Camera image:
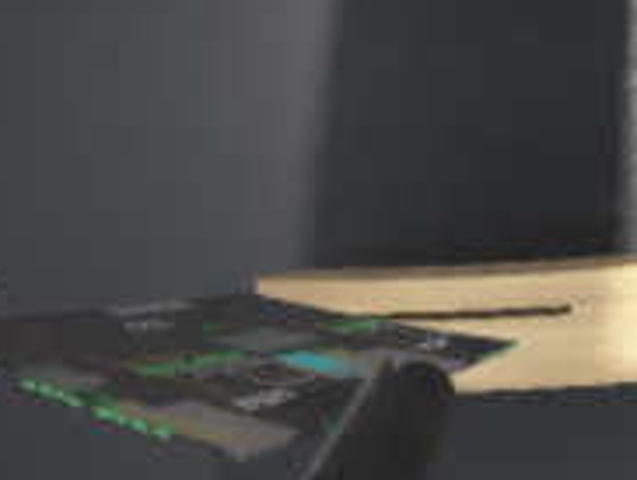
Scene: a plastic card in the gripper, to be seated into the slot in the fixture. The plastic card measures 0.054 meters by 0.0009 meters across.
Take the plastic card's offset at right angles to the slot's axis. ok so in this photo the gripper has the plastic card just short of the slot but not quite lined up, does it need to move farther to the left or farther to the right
farther to the right
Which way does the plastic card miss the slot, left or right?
left
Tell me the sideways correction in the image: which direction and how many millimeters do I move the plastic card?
Right, 4 mm
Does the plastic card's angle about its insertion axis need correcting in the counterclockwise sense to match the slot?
Yes.
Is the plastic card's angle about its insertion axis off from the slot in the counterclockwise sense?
No.
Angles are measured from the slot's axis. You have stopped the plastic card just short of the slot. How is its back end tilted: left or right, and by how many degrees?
Left, 10°
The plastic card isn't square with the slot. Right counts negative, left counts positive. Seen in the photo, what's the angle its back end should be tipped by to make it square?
-10°
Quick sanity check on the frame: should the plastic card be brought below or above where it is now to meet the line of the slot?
Below
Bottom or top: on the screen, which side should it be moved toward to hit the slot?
bottom
